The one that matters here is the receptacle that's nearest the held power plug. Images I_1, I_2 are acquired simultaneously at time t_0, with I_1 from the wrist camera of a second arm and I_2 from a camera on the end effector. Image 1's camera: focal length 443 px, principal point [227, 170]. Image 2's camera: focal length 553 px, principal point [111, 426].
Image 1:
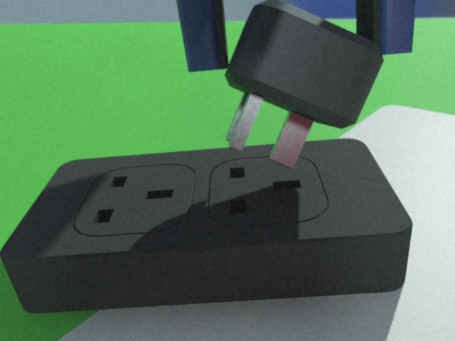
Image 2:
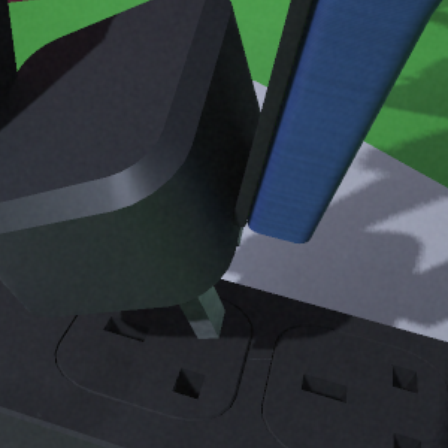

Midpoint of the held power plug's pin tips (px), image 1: [259, 155]
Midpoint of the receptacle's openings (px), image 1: [265, 186]
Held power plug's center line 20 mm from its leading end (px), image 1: [283, 98]
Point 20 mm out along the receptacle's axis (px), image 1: [261, 133]
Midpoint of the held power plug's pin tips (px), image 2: [178, 285]
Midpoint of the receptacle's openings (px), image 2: [159, 338]
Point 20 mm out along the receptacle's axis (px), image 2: [176, 258]
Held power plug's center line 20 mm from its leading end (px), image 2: [138, 211]
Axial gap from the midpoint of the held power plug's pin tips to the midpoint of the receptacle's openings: 13.0 mm
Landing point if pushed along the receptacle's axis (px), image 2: [167, 334]
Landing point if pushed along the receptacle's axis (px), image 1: [261, 189]
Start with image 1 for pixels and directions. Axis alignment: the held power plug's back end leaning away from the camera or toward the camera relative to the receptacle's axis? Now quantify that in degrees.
23° away
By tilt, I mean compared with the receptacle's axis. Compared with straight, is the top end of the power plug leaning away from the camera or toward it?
Away
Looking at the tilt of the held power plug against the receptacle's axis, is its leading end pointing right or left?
Left
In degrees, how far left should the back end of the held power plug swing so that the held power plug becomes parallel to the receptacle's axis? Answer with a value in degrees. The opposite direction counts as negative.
26
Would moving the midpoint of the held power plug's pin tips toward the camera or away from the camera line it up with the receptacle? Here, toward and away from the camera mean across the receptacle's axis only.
Away
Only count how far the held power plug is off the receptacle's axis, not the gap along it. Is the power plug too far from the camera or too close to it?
Too close to the camera, by 2.1 mm.
